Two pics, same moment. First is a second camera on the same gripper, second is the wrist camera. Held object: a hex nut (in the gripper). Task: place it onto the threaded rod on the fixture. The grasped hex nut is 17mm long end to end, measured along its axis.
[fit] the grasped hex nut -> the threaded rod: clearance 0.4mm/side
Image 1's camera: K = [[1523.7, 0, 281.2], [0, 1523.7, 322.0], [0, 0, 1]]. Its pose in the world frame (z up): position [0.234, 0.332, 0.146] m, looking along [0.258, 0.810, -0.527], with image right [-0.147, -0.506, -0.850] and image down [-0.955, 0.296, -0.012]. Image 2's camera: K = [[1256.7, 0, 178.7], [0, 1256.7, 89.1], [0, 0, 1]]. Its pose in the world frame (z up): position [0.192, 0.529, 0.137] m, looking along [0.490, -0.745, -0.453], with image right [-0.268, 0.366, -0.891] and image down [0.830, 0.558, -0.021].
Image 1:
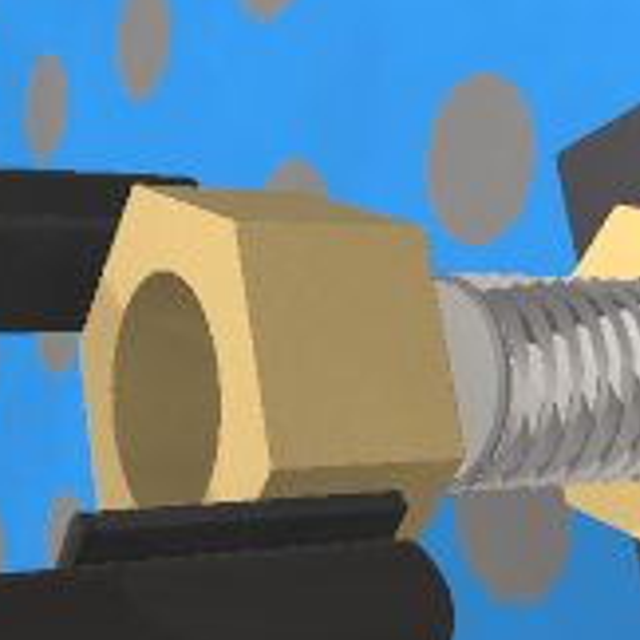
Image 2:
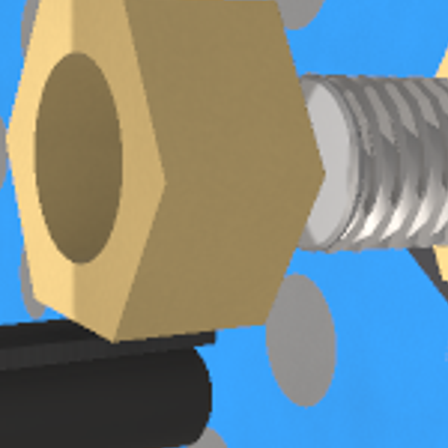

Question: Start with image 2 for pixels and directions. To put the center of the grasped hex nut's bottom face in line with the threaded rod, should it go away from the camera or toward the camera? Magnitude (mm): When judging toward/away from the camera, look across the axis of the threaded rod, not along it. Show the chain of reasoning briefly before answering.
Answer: Image 2: leading end at (223, 152), threaded rod at (303, 162)
Image 1: leading end at (343, 393), threaded rod at (432, 381)
Let g be the gap along the axis, d the offset away from image 2's camera, and s the offset downward in image 2
s ≈ -1.1 mm
In image 2 it looks 8.3 mm out along the axis: 0.84 g + 0.54 d = 8.3
In image 1 it looks 7.6 mm out along the axis: 0.79 g - 0.38 d + 0.48 s = 7.6
Solving: g = 10.1 mm, d = -0.4 mm
Answer: away, 0.4 mm
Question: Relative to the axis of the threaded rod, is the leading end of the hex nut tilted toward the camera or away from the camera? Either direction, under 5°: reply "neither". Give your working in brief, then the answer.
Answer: If it were straight, the hex nut would be seen about 61° from end-on
It's seen about 59° from end-on
Its tail end leans 61 - 59 = 2° toward the camera, so its leading end points away from the camera
Answer: neither
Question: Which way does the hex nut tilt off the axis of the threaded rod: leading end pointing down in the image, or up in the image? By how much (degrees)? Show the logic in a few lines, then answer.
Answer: Leading end at (223, 152)
10 mm back along its center line: (138, 155)
If it were straight, that would be at (137, 153)
The difference has a component of 2.7 px down in the image
At about 9.94 px/mm, that's 2.7 / 9.94 = 0.3 mm
Its tail end leans asin(0.3 / 10) = 2° that way, so its leading end points up in the image
Answer: up, 2°
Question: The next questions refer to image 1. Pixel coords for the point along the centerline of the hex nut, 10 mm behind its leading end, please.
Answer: (239, 397)
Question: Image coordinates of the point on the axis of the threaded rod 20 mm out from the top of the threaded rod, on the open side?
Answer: (238, 383)
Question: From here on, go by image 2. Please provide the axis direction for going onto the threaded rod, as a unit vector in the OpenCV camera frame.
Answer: [0.89, 0.02, 0.45]
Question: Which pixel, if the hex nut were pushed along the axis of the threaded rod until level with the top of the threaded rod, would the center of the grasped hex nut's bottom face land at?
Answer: (304, 152)
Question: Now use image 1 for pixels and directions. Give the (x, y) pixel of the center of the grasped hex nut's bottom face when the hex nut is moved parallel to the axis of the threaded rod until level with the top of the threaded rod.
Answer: (436, 392)
